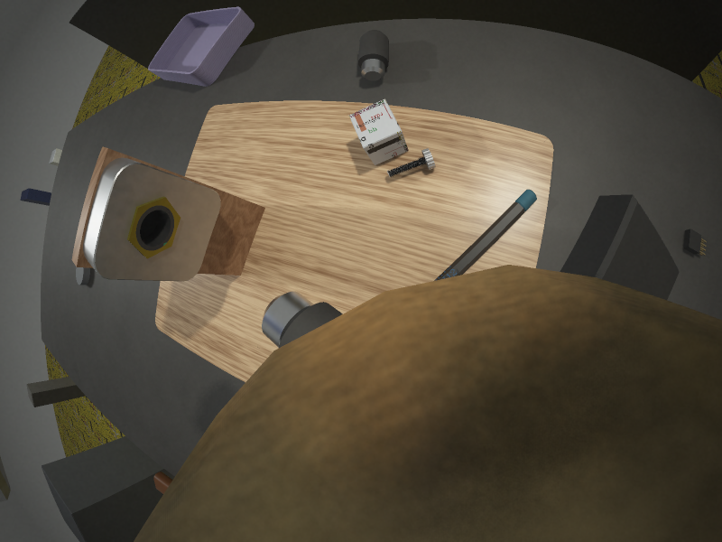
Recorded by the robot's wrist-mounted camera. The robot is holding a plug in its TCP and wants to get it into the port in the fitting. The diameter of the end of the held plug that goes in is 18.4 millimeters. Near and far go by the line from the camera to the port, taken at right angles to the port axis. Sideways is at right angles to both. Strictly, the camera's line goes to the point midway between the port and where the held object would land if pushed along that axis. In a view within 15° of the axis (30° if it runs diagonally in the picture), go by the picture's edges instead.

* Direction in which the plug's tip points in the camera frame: [-0.78, -0.49, 0.40]
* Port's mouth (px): (155, 228)
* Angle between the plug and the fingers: 62°
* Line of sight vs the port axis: 35°
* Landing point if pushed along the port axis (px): (150, 232)
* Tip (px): (277, 310)
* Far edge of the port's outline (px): (167, 236)
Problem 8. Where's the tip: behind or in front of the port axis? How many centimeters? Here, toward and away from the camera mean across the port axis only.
0.19 cm in front
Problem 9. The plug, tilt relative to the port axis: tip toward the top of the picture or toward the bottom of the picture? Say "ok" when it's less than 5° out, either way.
Up
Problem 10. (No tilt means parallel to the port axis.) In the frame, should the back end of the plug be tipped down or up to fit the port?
up
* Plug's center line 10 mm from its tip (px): (297, 327)
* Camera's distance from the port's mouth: 16.3 cm
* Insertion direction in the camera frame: [-0.88, -0.38, 0.28]
